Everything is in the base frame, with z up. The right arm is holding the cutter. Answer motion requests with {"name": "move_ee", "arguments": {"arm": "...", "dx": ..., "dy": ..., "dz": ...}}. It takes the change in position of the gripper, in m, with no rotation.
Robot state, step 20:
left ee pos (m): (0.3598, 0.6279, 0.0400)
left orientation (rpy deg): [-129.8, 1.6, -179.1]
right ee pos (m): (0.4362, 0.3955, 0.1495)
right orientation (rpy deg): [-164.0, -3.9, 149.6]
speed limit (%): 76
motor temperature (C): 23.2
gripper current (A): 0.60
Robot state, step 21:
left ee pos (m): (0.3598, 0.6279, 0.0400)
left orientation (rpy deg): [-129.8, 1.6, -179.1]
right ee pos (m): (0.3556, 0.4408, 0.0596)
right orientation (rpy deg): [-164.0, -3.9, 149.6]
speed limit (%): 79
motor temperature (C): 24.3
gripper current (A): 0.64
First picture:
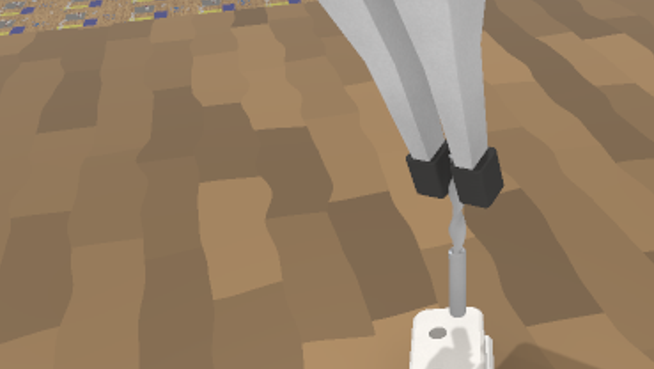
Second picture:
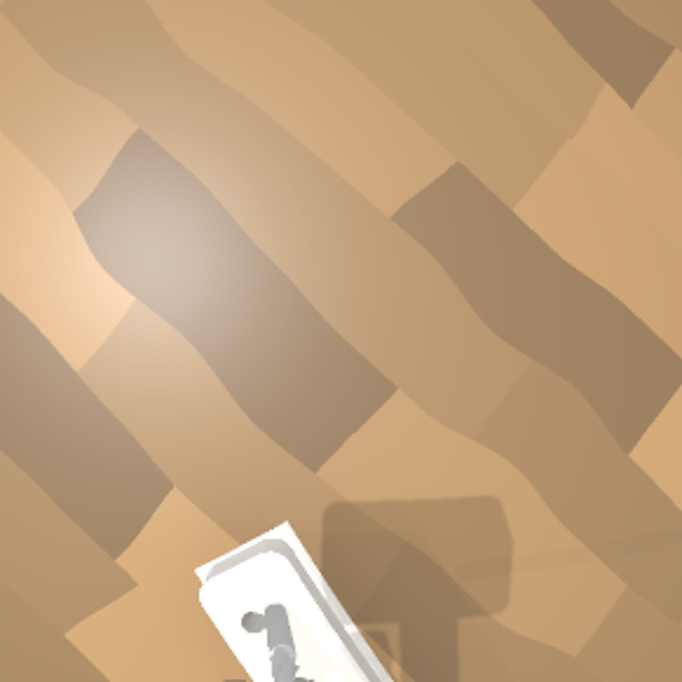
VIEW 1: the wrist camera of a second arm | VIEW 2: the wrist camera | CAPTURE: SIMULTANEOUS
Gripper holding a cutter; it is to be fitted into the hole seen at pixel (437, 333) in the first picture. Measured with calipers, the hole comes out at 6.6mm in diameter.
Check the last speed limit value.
79%
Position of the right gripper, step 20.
(0.4362, 0.3955, 0.1495)
